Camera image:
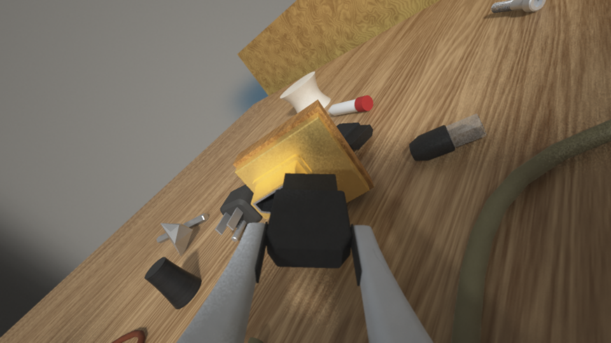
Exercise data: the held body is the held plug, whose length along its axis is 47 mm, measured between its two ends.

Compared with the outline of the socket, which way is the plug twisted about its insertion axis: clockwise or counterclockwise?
It's twisted clockwise.

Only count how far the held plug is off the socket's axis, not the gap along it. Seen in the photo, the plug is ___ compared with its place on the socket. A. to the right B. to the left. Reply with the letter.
A

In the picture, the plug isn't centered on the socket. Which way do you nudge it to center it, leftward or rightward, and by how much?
Leftward, 13.4 mm

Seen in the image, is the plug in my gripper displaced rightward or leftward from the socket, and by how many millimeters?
Rightward, 13.4 mm

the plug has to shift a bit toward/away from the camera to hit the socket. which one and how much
away, 11.1 mm
